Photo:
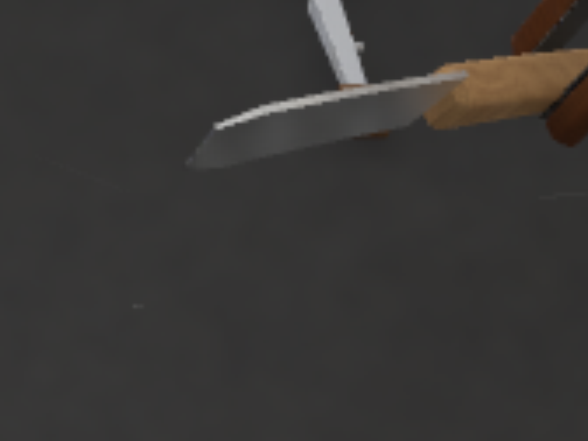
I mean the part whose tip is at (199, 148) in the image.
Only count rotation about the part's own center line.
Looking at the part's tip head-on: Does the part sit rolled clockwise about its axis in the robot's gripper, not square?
yes
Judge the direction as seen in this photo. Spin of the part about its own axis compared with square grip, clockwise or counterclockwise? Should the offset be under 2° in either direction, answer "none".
clockwise
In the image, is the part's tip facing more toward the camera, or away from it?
toward
